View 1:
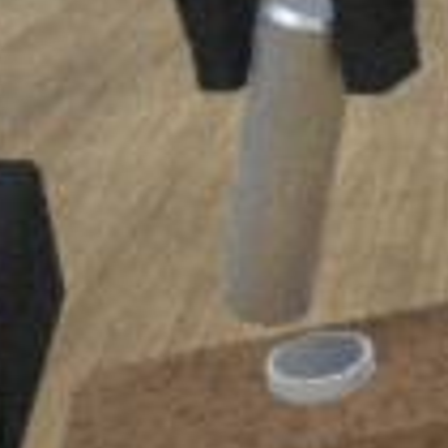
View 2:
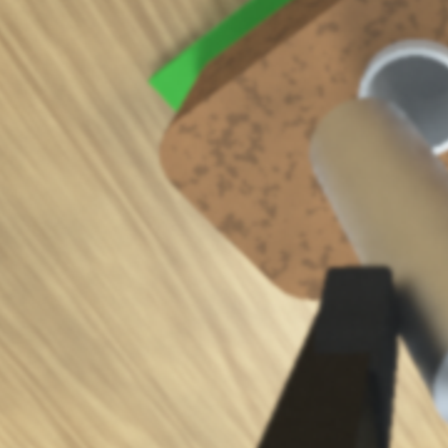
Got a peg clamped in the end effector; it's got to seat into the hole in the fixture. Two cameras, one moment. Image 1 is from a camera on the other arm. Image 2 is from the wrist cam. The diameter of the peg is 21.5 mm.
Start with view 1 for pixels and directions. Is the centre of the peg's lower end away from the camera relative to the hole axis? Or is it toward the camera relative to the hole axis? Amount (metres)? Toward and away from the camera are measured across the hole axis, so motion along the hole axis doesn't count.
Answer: away, 0.0046 m
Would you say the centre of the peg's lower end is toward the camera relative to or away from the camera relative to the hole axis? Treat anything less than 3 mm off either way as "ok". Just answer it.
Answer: away
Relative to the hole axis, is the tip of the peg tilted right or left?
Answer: left
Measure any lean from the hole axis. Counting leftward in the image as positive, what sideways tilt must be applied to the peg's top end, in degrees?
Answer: 17°
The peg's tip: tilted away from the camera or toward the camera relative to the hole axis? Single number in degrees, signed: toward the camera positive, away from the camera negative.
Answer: -13
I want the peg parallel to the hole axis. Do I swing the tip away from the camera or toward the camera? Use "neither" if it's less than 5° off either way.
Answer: toward
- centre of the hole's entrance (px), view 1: (318, 356)
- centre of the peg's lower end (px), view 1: (263, 302)
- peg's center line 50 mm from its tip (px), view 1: (294, 110)
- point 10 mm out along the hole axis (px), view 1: (311, 317)
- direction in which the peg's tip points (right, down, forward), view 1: [-0.18, 0.85, 0.50]
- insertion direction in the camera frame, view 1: [0.14, 0.93, 0.34]
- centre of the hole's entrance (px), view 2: (417, 104)
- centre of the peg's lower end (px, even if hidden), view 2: (360, 143)
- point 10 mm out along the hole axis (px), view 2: (415, 125)
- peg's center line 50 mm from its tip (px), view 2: (447, 280)
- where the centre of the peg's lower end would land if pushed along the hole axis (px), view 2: (366, 113)
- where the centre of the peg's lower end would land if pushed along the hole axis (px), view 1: (274, 356)
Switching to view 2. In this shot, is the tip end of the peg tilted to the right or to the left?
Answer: It's tilted to the left.
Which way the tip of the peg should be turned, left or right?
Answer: It should be turned to the right.
